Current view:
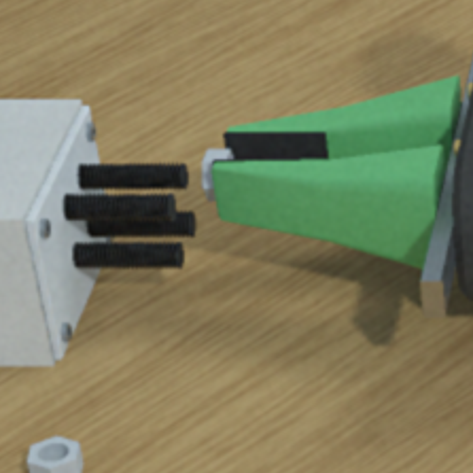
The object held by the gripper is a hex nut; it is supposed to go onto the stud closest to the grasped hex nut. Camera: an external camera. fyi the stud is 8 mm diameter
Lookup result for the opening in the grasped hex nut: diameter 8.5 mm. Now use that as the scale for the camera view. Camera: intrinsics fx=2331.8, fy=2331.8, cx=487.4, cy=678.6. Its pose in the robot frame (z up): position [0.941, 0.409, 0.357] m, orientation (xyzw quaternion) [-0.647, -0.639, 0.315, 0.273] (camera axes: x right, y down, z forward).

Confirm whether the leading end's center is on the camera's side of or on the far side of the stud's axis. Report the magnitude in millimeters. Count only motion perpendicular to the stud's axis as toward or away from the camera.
Hard to tell from this view: somewhere between 4.0 mm to the camera's side and 7.0 mm to the far side. A closer look or another angle would help.

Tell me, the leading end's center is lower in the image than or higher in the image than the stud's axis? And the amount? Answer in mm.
0.2 mm higher

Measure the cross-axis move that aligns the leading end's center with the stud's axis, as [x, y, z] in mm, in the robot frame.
[0.0, 0.0, -0.2]

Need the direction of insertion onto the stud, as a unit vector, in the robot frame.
[-0.09, -1.00, 0.00]

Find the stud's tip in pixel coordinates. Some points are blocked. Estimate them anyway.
[185, 176]

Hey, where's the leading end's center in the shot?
[207, 175]

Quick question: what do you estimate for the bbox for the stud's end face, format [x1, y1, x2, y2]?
[182, 162, 188, 189]

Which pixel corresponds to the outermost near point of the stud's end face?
[182, 176]

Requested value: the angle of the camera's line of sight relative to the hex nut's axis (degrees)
76

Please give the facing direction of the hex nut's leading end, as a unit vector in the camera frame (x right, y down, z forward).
[-0.99, -0.02, 0.12]

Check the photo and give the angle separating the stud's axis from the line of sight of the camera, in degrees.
76

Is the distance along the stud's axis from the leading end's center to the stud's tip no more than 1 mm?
No

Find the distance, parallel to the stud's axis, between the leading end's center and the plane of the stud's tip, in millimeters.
6.5 mm

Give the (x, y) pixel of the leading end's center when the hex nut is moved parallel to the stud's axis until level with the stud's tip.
[185, 175]

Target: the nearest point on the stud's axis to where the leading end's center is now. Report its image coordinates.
[207, 176]
